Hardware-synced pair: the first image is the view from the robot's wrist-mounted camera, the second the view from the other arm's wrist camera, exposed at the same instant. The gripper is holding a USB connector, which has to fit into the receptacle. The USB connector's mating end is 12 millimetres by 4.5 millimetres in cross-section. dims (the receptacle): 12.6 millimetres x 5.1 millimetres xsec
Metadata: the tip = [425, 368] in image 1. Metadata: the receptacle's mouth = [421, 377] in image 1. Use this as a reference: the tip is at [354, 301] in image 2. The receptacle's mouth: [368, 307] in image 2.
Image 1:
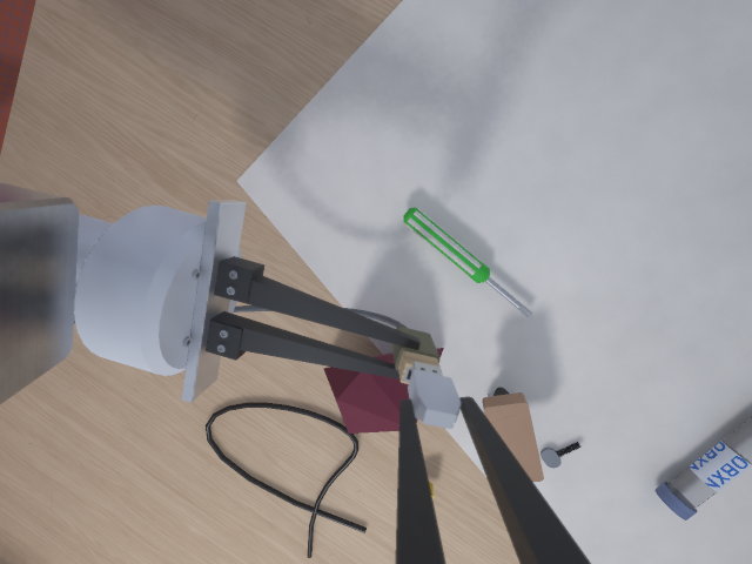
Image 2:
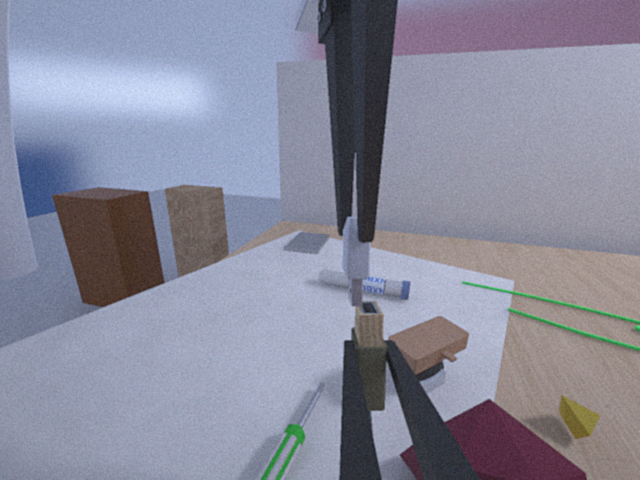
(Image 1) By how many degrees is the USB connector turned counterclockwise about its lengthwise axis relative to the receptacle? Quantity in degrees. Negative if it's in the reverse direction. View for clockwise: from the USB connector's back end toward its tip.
+1.9

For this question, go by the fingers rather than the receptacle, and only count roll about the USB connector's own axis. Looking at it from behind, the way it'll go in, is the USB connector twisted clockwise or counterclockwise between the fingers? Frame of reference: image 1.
clockwise

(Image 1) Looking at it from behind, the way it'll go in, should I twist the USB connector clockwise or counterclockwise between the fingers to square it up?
counterclockwise

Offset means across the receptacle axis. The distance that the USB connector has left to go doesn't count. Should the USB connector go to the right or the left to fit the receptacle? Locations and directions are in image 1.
It should go to the left.

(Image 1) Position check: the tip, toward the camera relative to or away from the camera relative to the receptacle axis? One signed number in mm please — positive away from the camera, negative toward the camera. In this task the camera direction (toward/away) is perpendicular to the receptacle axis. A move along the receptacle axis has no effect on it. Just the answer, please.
-5.2

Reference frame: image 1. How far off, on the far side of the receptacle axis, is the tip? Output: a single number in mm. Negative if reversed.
-5.2

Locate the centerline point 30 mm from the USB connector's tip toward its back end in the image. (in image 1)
[437, 409]

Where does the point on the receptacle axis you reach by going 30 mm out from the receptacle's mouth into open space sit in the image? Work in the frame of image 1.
[432, 419]

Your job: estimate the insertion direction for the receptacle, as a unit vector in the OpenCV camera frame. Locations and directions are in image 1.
[-0.01, -0.26, 0.97]

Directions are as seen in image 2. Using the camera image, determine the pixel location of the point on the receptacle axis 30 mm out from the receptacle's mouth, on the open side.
[370, 237]

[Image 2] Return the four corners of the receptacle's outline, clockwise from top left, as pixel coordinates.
[360, 302], [372, 302], [377, 313], [364, 313]

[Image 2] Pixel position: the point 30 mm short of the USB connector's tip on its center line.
[356, 230]

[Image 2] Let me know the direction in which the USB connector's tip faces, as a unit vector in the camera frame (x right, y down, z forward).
[0.00, 0.99, 0.14]

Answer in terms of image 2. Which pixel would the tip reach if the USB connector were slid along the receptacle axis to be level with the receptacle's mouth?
[354, 307]

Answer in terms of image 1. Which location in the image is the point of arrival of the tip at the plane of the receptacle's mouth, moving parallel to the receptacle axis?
[424, 365]
